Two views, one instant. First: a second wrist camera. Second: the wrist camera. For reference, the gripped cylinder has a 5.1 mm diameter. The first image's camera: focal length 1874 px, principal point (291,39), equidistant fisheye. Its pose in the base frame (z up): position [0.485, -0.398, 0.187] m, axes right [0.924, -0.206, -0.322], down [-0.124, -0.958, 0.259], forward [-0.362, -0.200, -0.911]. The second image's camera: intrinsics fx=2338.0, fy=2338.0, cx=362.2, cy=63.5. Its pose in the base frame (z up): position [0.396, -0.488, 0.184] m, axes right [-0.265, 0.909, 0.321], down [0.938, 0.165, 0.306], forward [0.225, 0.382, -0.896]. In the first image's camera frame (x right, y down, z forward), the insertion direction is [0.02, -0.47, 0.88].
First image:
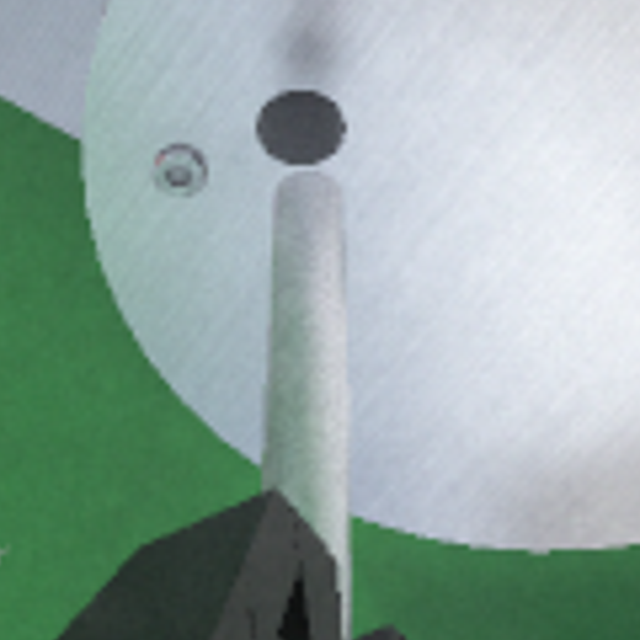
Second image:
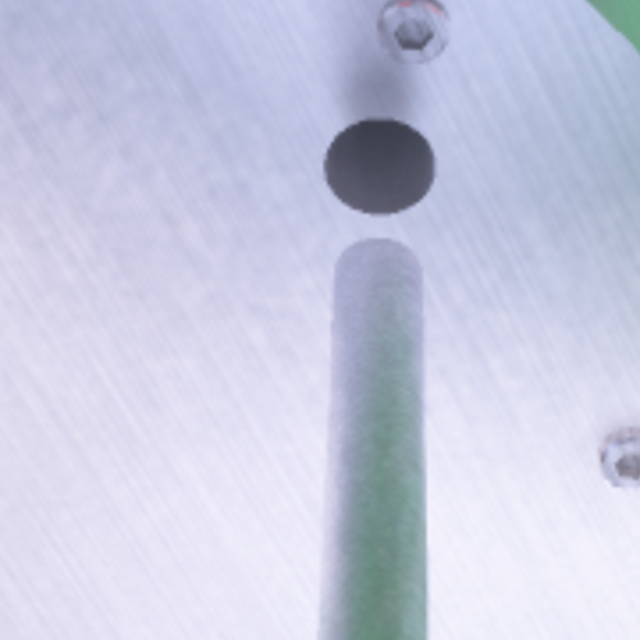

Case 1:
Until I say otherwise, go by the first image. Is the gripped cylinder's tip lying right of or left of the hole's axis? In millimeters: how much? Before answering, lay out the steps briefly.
Tip at (308,200), hole at (301,128)
Gap along the axis ≈ 10.7 mm
Pushed straight in, it lands at (310,123)
Its miss has a component of 8.9 px right
Scale that way ≈ 13.25 px/mm
Offset = 8.9 / 13.25 = 0.7 mm
So: right, 0.7 mm
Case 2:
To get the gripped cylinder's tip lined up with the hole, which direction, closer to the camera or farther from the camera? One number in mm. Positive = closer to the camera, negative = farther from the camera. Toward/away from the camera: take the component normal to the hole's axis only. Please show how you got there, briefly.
The first image: tip at (308,200), hole at (301,128)
The second image: tip at (378,275), hole at (379,167)
Let g be the gap along the axis, d the offset away from the first image's camera, and s the offset to the right in the first image
s ≈ 0.7 mm
In the first image it looks 5.1 mm out along the axis: 0.51 g + 0.86 d = 5.1
In the second image it looks 6.1 mm out along the axis: 0.51 g - 0.47 d + 0.72 s = 6.1
Solving: g = 10.6 mm, d = -0.4 mm
So: -0.4
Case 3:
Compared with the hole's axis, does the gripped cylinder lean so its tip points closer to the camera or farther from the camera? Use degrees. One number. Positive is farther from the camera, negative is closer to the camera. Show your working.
If it were straight, the gripped cylinder would be seen about 33° from end-on
It's seen about 33° from end-on
Its back end leans 33 - 33 = 0°
So: 0
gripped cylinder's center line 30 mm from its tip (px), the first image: (305,484)
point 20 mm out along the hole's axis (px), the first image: (297,281)
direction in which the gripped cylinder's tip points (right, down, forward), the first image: [0.01, -0.47, 0.88]
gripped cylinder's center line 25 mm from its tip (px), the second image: (374,568)
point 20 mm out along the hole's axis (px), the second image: (378,360)
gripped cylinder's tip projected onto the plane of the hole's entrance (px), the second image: (379,178)
